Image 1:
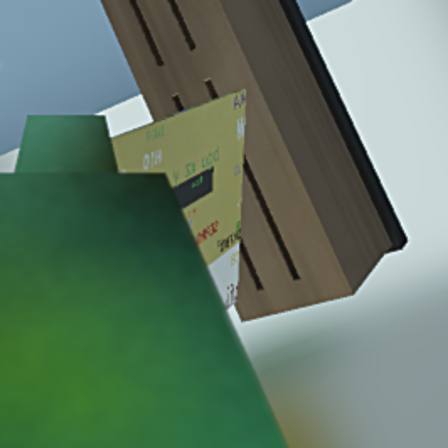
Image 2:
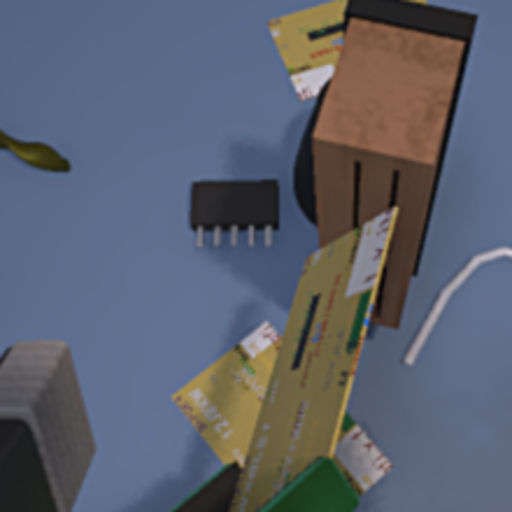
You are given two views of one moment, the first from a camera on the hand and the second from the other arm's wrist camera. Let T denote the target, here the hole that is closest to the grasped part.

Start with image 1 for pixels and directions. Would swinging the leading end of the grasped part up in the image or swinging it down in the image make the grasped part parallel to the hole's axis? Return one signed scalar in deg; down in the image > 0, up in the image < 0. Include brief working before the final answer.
Leading end at (240, 197)
20 mm back along its center line: (205, 220)
If it were straight, that would be at (205, 220)
The difference has a component of 0.0 px up in the image
At about 4.27 px/mm, that's 0.0 / 4.27 = 0.0 mm
Its rear end leans asin(0.0 / 20) = 0° that way
So: 0
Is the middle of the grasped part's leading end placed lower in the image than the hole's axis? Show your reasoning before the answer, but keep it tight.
Leading end at (240, 197), hole at (251, 178)
Gap along the axis ≈ 9.7 mm
Pushed straight in, it lands at (254, 187)
Its miss has a component of 8.5 px down in the image
Scale that way ≈ 3.78 px/mm
Offset = 8.5 / 3.78 = 2.2 mm
So: Yes
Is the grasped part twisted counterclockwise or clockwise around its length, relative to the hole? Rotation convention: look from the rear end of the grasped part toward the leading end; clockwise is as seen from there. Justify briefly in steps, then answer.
Across its leading end, its midline runs from (235, 295) to (244, 94)
Matched to the hole, that would run from (284, 296) to (197, 101)
So it's rolled about 29° clockwise
So: Clockwise
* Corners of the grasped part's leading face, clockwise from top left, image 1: (242, 94), (246, 94), (237, 296), (234, 295)
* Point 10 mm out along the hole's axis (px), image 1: (235, 188)
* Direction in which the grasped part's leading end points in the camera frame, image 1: [0.57, -0.15, 0.81]
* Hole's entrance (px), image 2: (355, 209)
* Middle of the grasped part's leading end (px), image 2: (347, 234)
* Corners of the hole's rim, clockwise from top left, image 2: (354, 162), (360, 163), (356, 247), (351, 246)
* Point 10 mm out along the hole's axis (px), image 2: (347, 239)
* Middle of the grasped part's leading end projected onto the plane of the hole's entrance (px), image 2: (356, 205)
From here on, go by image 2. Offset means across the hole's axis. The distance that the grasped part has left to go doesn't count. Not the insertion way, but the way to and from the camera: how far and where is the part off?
2.5 mm too close to the camera
